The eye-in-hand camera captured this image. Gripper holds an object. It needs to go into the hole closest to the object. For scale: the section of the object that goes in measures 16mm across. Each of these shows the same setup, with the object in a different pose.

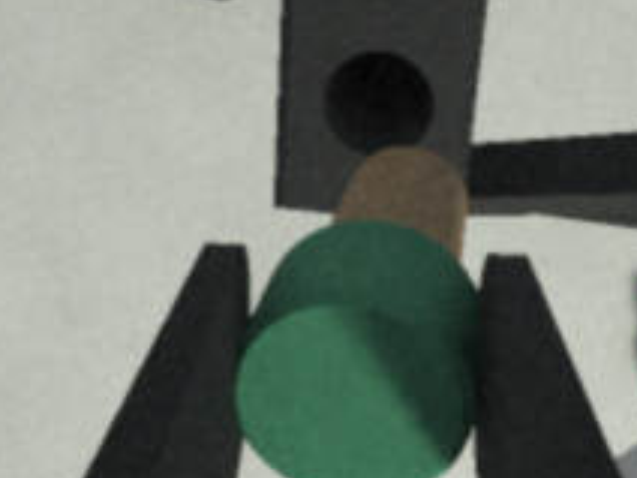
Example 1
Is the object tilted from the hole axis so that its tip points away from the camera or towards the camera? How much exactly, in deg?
towards, 1°
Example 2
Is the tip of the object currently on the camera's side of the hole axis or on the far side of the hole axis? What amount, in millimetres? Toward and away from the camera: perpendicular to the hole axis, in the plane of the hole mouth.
far side, 1 mm
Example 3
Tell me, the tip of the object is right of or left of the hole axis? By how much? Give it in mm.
right, 7 mm

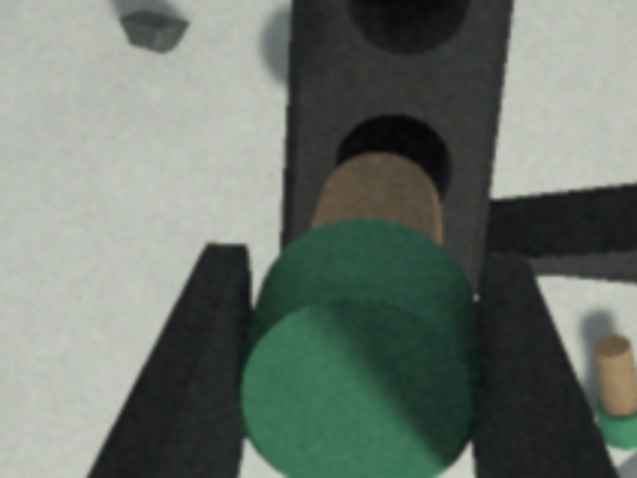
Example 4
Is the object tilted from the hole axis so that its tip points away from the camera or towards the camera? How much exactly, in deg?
0°
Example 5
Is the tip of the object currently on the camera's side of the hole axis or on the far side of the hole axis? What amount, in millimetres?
camera's side, 1 mm
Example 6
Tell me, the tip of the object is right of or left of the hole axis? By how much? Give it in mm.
left, 2 mm
